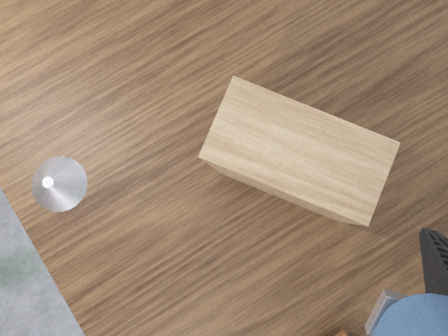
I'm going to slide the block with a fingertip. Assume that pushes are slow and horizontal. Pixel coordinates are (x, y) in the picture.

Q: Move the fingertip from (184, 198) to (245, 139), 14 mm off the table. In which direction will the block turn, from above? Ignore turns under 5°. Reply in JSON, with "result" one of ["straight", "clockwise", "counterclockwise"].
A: {"result": "clockwise"}
